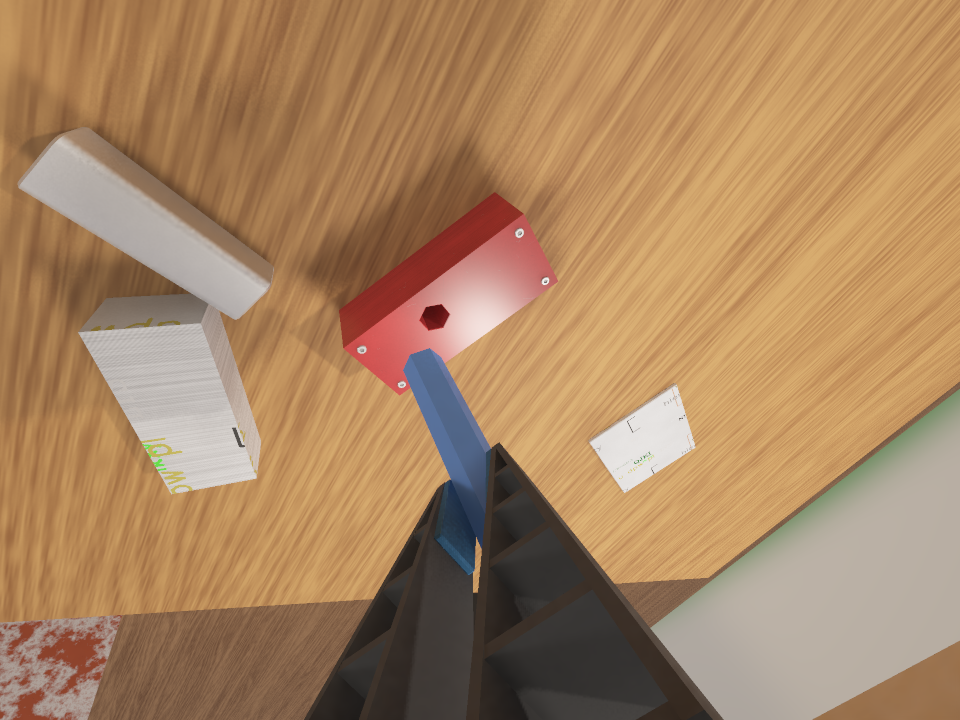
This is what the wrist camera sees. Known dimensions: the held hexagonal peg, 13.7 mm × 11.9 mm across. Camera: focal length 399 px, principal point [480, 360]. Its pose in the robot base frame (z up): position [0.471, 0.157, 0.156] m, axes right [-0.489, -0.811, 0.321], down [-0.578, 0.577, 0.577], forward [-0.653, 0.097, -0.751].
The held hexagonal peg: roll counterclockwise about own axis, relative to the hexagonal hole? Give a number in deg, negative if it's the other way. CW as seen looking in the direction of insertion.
+4

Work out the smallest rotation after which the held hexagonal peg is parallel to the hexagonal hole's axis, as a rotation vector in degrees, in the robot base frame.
[-1, 10, 0]

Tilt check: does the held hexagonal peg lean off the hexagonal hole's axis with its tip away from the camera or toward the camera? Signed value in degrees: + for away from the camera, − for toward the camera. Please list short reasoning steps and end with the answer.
If it were straight, the held hexagonal peg would be seen about 38° from end-on
It's seen about 47° from end-on
Its rear end leans 47 - 38 = 9° away from the camera, so its tip points toward the camera
=> -9

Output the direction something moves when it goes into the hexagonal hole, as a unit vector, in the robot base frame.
[0.00, 0.00, -1.00]

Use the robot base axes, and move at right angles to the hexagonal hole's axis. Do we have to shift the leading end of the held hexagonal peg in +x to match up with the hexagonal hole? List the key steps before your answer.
Move right ≈ 11.4 mm, along [-0.29, -0.96, 0.00]
Move away from the camera ≈ 14.1 mm, along [-0.96, 0.29, 0.00]
x: 11.4 × -0.29 + 14.1 × -0.96 = -16.8 mm
=> no

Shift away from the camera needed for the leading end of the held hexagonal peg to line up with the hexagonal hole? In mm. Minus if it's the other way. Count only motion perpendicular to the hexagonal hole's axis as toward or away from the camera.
+14.1

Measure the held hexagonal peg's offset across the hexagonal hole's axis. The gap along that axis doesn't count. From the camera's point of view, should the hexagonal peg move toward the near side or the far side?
Toward the far side.

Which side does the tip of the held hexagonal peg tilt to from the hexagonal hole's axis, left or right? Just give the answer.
left

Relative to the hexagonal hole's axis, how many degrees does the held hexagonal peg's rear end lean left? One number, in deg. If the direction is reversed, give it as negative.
-4
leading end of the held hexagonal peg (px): [422, 363]
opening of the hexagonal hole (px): [434, 317]
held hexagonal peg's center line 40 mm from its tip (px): [468, 458]
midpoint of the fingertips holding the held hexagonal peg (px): [481, 480]
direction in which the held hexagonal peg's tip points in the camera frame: [-0.42, -0.65, 0.63]
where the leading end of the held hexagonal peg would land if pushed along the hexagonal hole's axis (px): [399, 301]
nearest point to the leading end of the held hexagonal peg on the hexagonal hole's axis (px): [463, 378]
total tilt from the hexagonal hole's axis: 10°
